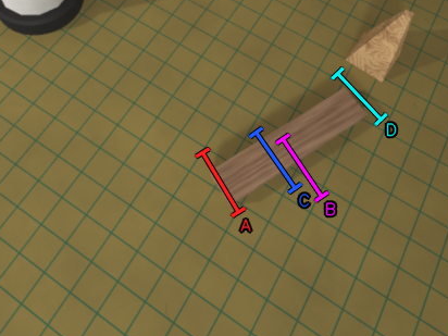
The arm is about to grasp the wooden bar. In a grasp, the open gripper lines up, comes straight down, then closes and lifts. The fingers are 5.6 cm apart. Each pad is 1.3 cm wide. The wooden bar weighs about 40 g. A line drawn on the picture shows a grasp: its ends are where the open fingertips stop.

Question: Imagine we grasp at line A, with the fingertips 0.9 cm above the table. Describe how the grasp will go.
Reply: It's held firmly, and lifts cleanly.
